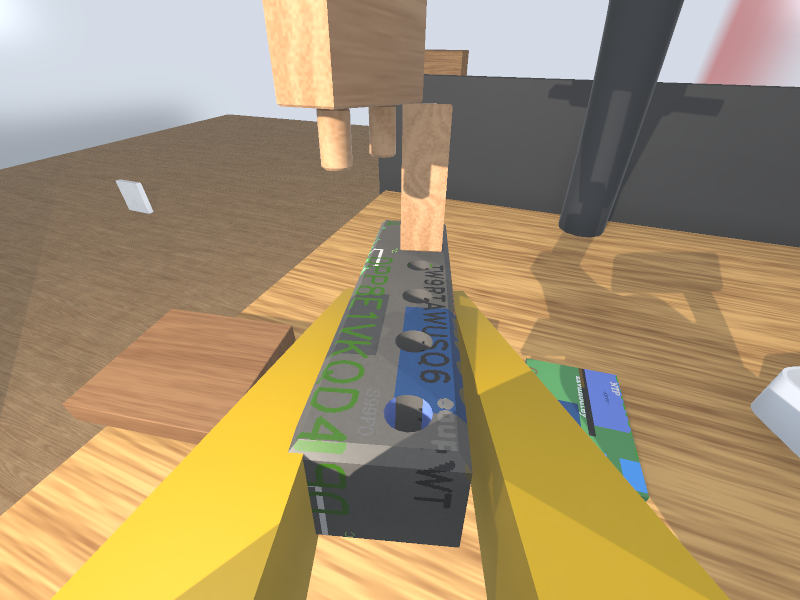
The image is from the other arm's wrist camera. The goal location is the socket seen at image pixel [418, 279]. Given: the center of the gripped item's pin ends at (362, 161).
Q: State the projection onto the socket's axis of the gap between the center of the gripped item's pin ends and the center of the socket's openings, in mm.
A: 28 mm
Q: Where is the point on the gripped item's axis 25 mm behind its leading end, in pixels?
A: (356, 20)
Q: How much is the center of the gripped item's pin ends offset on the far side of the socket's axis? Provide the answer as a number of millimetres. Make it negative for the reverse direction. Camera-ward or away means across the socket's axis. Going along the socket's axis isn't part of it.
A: 2
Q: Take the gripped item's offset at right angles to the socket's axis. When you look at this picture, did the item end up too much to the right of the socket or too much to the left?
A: left
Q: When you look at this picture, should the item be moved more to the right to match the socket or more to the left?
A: right
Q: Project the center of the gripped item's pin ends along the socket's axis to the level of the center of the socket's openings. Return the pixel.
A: (365, 276)
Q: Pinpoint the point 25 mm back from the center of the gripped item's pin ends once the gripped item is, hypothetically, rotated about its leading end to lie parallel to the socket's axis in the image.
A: (357, 21)
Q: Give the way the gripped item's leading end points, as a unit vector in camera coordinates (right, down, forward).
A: [-0.02, 0.86, 0.52]
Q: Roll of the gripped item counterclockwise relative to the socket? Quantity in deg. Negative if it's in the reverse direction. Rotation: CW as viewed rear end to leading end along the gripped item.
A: -24
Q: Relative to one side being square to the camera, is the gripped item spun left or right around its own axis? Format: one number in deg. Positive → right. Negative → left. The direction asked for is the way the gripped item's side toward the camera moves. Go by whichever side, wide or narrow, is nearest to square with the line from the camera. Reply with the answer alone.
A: -34
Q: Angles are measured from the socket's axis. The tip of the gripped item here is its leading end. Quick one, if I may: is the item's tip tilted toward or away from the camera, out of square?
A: Away
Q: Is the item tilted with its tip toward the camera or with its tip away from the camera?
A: It's tilted 2° with its tip away from the camera.
